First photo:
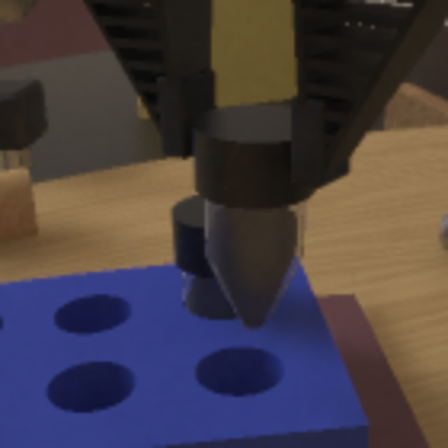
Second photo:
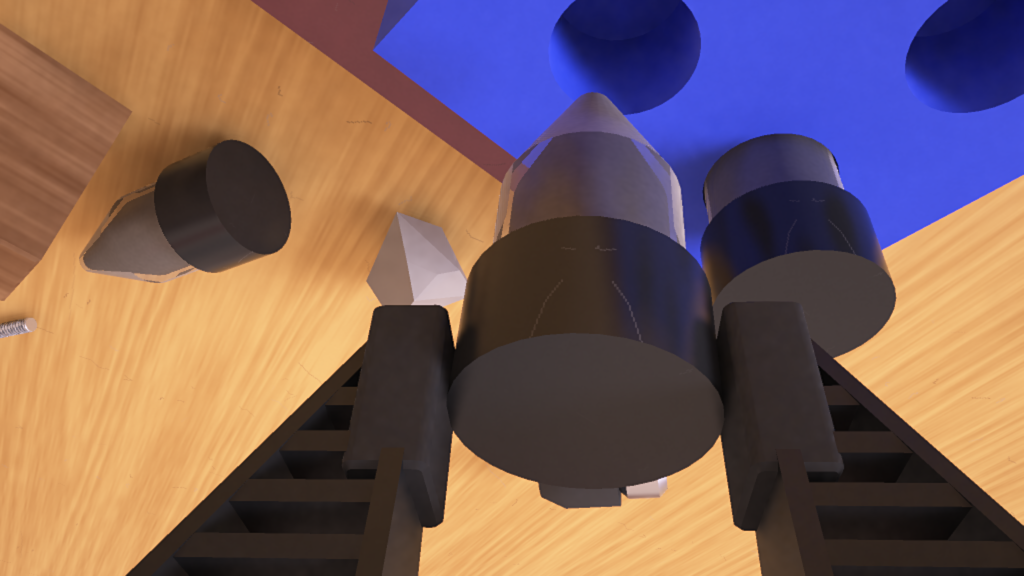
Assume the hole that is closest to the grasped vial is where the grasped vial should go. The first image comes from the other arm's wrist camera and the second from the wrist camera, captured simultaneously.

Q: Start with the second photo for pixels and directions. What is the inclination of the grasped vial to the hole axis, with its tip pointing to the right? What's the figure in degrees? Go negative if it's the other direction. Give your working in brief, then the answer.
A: Tip at [592, 109]
30 mm back along its center line: [587, 282]
If it were straight, that would be at [597, 284]
The difference has a component of 9.7 px to the left
At about 9.87 px/mm, that's 9.7 / 9.87 = 1.0 mm
Its back end leans asin(1.0 / 30) = 2° that way, so its tip points to the right
Final answer: 2
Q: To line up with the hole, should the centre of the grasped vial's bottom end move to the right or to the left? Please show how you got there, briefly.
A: Tip at [592, 109], hole at [624, 52]
Gap along the axis ≈ 13.5 mm
Pushed straight in, it lands at [591, 50]
Its miss has a component of 33.0 px to the left
Scale that way ≈ 7.32 px/mm
Offset = 33.0 / 7.32 = 4.5 mm
Final answer: Right
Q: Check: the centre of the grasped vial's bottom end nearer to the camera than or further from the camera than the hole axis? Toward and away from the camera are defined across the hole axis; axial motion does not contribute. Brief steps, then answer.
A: The second photo: tip at [592, 109], hole at [624, 52]
The first photo: tip at [254, 325], hole at [239, 370]
Let g be the gap along the axis, d the offset away from the second photo's camera, and s the offset to the right in the second photo
s ≈ -4.5 mm
In the second photo it looks 6.4 mm out along the axis: 0.53 g + 0.85 d + 0.03 s = 6.4
In the first photo it looks 9.7 mm out along the axis: 0.84 g + 0.45 d + 0.3 s = 9.7
Solving: g = 13.6 mm, d = -0.8 mm
Final answer: Nearer
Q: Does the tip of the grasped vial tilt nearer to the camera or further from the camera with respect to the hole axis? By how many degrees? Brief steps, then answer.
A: If it were straight, the grasped vial would be seen about 36° from end-on
It's seen about 35° from end-on
Its back end leans 36 - 35 = 1° nearer to the camera, so its tip points further from the camera
Final answer: 1° further
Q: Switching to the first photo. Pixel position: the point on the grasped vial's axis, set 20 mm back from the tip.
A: [254, 243]
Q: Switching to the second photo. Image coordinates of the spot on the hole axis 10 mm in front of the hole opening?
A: [627, 94]
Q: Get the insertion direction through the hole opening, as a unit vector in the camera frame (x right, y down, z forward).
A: [0.05, -0.74, 0.67]
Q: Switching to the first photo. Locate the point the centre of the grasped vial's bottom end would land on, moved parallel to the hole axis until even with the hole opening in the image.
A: [254, 377]
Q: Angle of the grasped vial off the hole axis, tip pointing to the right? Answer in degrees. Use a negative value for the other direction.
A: -1
